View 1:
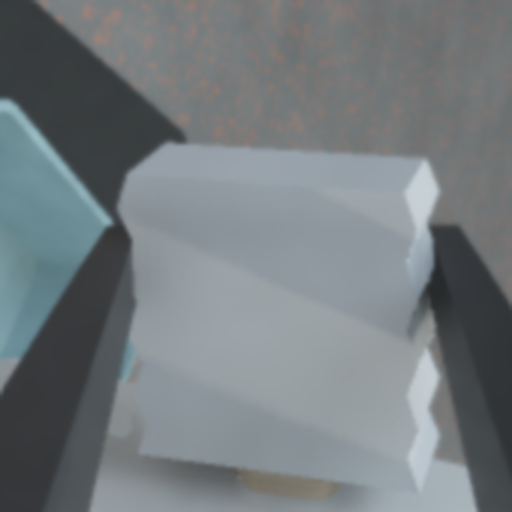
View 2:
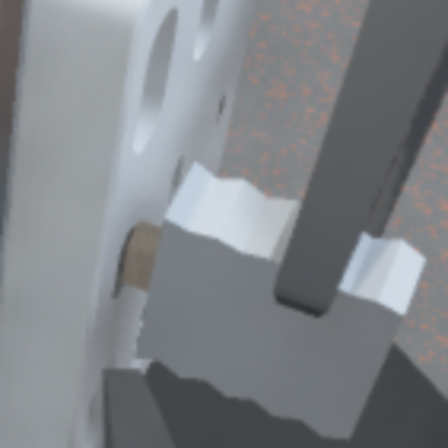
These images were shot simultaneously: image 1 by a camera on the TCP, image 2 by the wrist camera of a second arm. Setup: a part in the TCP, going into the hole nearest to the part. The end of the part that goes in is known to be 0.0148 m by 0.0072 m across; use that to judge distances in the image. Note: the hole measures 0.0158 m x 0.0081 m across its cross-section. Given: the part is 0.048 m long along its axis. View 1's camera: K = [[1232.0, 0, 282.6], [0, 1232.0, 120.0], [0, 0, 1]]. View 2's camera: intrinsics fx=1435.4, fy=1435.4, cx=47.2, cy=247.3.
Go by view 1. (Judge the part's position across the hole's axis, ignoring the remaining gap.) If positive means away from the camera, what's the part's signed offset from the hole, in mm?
-2.4 mm
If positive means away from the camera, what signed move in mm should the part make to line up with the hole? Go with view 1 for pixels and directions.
+2.4 mm
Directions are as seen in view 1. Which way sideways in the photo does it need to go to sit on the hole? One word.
left
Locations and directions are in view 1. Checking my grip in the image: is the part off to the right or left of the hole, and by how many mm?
Right, 0.7 mm
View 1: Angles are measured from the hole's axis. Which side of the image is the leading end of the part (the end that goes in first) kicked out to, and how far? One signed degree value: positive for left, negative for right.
-2°
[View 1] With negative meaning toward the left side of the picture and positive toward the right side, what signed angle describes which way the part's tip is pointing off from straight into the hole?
+2°
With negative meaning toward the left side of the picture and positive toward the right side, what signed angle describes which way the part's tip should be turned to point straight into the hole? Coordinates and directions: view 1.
-2°
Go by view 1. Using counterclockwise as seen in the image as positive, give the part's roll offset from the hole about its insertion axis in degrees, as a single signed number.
8
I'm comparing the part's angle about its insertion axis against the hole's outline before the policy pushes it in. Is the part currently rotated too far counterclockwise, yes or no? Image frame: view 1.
Yes.
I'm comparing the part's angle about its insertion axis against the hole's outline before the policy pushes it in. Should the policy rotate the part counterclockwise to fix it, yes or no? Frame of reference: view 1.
No.
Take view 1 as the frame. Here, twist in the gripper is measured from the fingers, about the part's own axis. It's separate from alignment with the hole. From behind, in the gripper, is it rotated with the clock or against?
with
